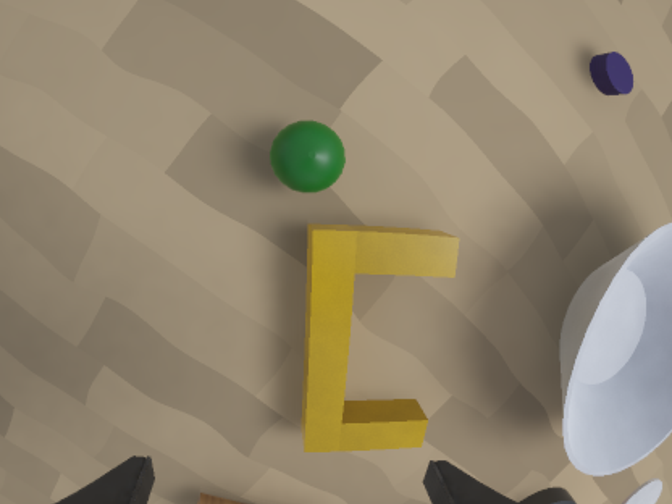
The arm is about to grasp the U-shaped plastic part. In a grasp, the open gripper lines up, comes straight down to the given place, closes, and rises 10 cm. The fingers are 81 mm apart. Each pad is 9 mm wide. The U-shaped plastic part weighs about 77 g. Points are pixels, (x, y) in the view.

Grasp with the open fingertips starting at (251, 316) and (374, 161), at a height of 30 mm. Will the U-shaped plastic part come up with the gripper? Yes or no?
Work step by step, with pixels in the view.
Way in: clear.
Between the pads: nothing. They close 8 mm short of it.
Answer: No
